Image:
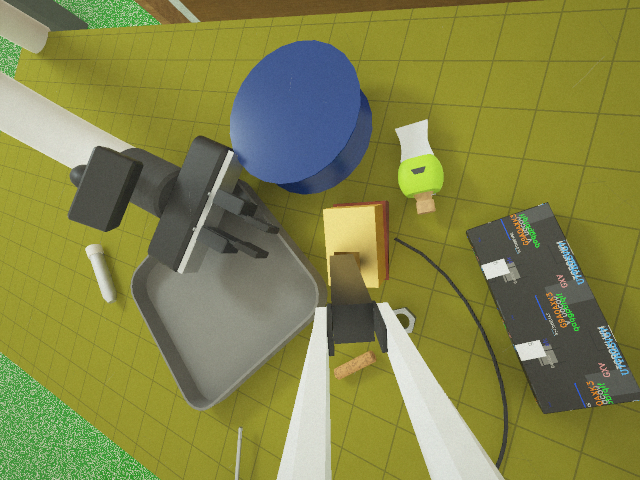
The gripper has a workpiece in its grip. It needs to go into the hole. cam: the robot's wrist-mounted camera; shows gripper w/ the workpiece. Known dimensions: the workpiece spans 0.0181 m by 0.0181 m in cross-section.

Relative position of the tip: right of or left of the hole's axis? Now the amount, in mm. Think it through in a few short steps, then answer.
Tip at (341, 266), hole at (347, 265)
Gap along the axis ≈ 4.0 mm
Pushed straight in, it lands at (343, 264)
Its miss has a component of 3.7 px left
Scale that way ≈ 1.23 px/mm
Offset = 3.7 / 1.23 = 3.0 mm
Answer: left, 3.0 mm
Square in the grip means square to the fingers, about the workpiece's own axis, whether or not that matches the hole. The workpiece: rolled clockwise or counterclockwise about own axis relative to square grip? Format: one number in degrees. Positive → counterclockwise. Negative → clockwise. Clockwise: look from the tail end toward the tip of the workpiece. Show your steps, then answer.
Across its tip, its midline runs from (330, 266) to (353, 265)
Square in the fingers, that would run from (330, 266) to (353, 265)
So it's rolled about 0°
Answer: 0
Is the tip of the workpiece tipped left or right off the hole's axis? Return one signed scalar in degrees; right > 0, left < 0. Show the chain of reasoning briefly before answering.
Tip at (341, 266)
50 mm back along its center line: (345, 286)
If it were straight, that would be at (316, 285)
The difference has a component of 27.6 px right
At about 1.52 px/mm, that's 27.6 / 1.52 = 18.2 mm
Its tail end leans asin(18.2 / 50) = 21° that way, so its tip points left
Answer: -21
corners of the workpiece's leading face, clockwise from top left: (329, 255), (352, 253), (354, 276), (331, 278)
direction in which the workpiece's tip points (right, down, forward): [0.02, -0.16, 0.99]
